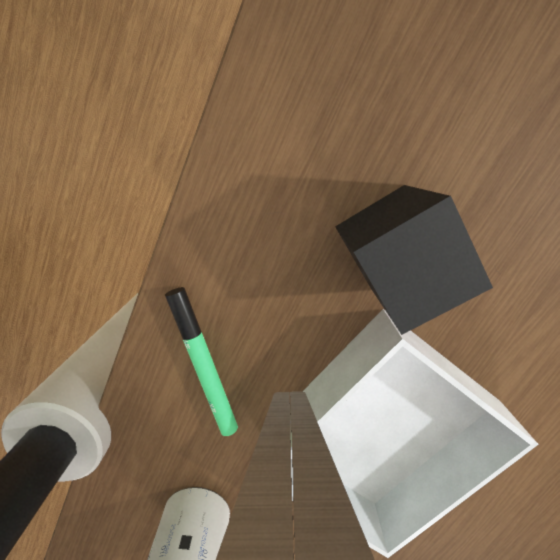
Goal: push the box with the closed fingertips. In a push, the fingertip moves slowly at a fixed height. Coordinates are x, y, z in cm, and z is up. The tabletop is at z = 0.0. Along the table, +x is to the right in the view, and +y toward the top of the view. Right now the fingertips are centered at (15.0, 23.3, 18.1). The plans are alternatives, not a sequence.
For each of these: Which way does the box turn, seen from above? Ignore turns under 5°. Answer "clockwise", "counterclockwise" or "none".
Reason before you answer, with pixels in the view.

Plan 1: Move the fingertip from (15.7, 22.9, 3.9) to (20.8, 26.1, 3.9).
Center of mass: (403, 252)
Path: (296, 269) to (376, 222)
Looking along the push, its line passes 2.8 cm left of the center of mass.
Pushing on the left turns it clockwise.
Answer: clockwise

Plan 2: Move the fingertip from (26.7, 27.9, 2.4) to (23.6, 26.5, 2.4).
Center of mass: (403, 252)
Path: (461, 191) to (411, 213)
Looking along the push, its line passes 1.9 cm right of the center of mass.
Pushing on the right turns it counterclockwise.
Answer: counterclockwise

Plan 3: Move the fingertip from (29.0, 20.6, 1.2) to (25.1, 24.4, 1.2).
Center of mass: (403, 252)
Path: (466, 287) to (422, 239)
Looking along the push, its line passes 1.8 cm right of the center of mass.
Pushing on the right turns it counterclockwise.
Answer: counterclockwise

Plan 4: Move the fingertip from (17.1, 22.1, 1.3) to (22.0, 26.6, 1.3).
Center of mass: (403, 252)
Path: (312, 270) to (384, 209)
Looking along the push, its line passes 2.4 cm left of the center of mass.
Pushing on the left turns it clockwise.
Answer: clockwise

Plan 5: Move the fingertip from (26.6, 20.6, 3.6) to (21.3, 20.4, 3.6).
Center of mass: (403, 252)
Path: (450, 300) to (374, 303)
Looking along the push, its line passes 3.6 cm left of the center of mass.
Pushing on the left turns it clockwise.
Answer: clockwise
